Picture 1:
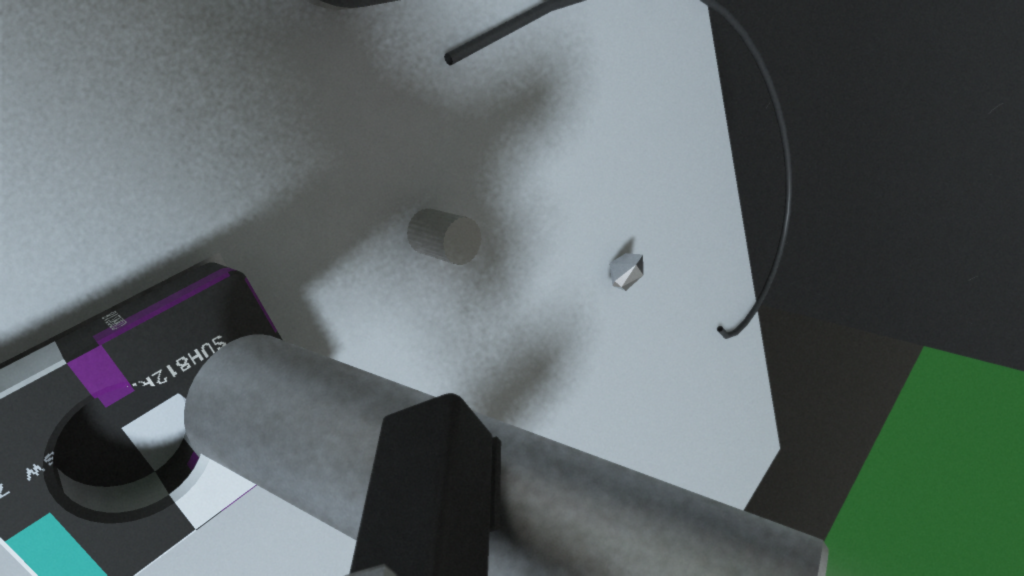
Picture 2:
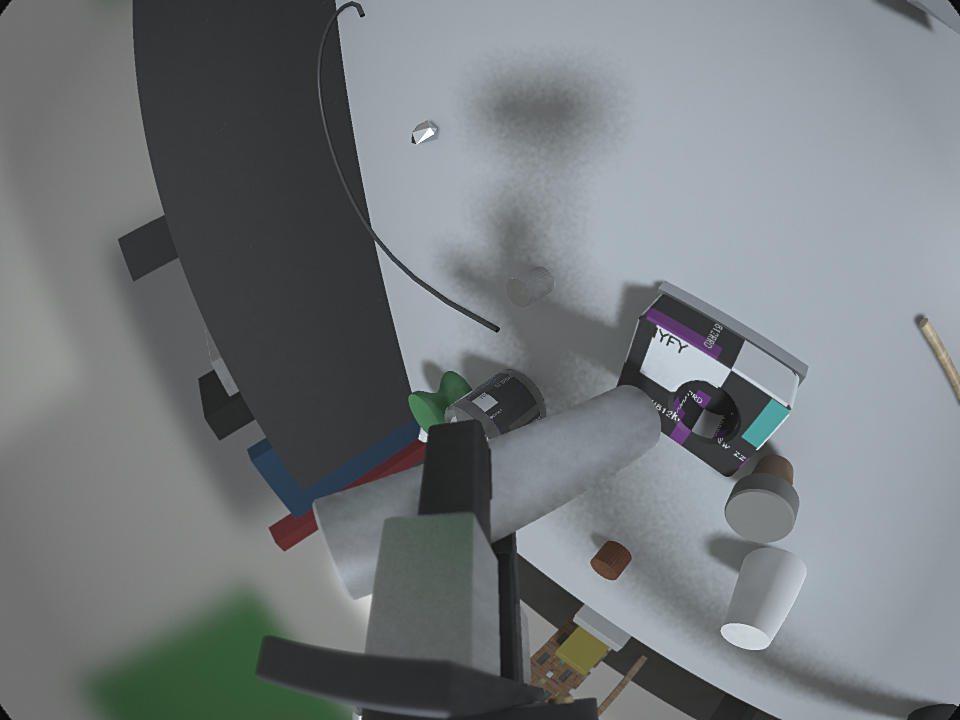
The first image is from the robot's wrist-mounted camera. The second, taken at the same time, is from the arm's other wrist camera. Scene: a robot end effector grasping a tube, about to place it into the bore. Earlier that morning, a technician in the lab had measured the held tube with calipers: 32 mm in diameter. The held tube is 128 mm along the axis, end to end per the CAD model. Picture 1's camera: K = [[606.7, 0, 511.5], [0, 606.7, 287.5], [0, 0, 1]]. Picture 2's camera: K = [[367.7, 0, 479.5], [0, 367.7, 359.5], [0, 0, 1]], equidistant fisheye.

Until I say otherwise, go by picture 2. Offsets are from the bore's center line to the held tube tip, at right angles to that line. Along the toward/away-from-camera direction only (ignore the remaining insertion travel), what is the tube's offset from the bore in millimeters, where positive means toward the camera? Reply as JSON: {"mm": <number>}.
{"mm": -7}
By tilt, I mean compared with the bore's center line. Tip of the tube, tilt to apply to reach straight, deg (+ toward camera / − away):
13°
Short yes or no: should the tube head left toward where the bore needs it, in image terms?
No
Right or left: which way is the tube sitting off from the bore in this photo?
left
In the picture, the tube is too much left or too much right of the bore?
Too much left
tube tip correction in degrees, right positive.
-14
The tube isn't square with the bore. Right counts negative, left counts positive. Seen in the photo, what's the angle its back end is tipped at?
14°
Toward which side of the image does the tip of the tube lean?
Right
